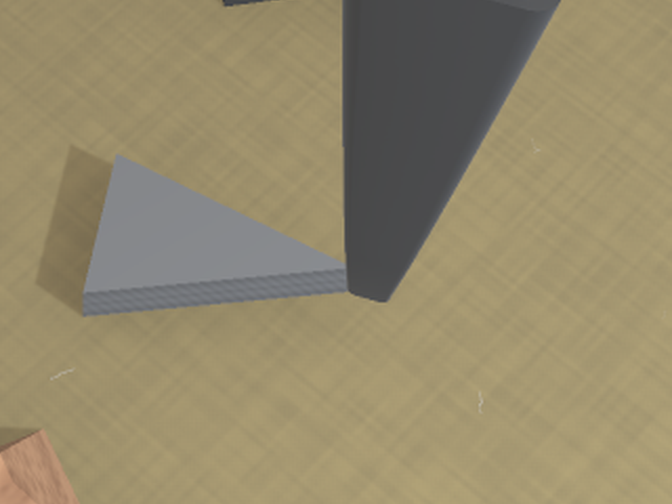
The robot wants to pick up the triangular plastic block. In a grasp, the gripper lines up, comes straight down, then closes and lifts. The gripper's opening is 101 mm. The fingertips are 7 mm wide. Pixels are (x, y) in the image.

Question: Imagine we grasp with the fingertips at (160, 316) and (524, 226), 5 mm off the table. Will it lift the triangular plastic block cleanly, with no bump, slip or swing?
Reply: No.
